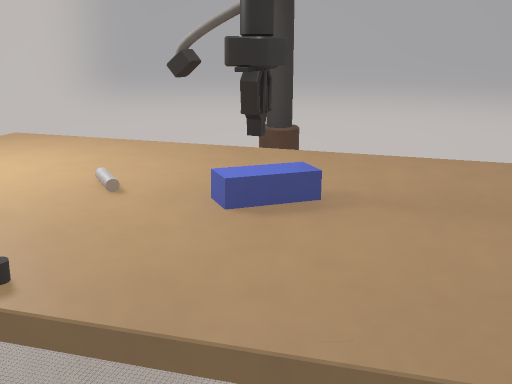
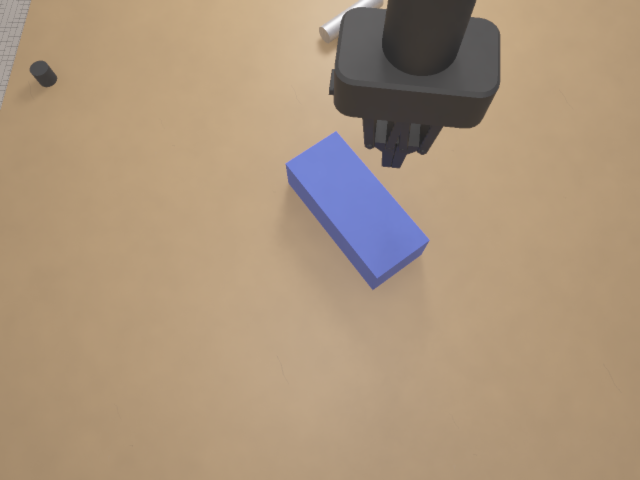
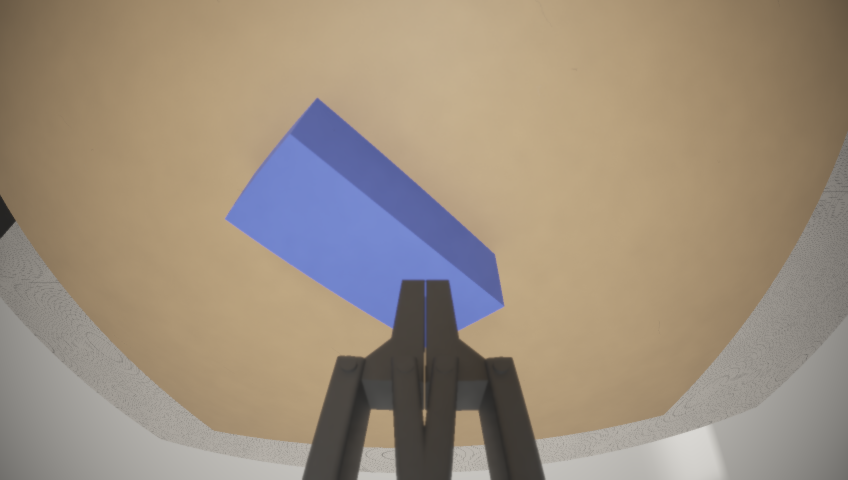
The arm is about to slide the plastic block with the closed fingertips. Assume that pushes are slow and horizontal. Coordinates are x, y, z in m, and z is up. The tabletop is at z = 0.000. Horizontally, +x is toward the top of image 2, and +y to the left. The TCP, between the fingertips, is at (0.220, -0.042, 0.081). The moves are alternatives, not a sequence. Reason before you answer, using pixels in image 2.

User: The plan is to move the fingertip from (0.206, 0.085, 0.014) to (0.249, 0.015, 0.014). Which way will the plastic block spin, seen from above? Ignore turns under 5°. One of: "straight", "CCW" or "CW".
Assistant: Center of mass: (354, 209)
Path: (249, 205) to (323, 164)
Looking along the push, its line passes 0.058 m left of the center of mass.
Pushing on the left turns it clockwise.
Answer: CW

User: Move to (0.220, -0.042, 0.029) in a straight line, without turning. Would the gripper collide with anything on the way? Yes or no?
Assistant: Path of the gripper's tip: (391, 156) to (384, 184)
Height above the table: 0.081 m to 0.029 m
After 0.041 m, a finger hits the plastic block at (384, 189).
Answer: Yes

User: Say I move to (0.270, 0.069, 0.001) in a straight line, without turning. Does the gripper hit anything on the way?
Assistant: Path of the gripper's tip: (391, 156) to (270, 152)
Height above the table: 0.081 m to 0.001 m
After 0.073 m, a finger hits the plastic block at (322, 164).
Answer: Yes

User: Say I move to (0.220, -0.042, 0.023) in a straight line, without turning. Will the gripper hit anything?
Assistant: Path of the gripper's tip: (391, 156) to (384, 187)
Height above the table: 0.081 m to 0.023 m
After 0.041 m, a finger hits the plastic block at (384, 189).
Answer: Yes

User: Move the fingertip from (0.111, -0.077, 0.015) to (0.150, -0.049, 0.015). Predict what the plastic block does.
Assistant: Center of mass: (354, 209)
Path: (428, 303) to (394, 261)
The line of the push goes through the center of mass.
That leaves almost no lever to turn it.
Answer: It slides along with almost no turn.

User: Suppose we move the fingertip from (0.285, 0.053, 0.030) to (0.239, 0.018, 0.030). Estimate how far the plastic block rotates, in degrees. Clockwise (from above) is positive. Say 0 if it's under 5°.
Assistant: Center of mass: (354, 209)
Path: (283, 124) to (319, 165)
The line of the push goes through the center of mass.
That leaves almost no lever to turn it.
Answer: 0
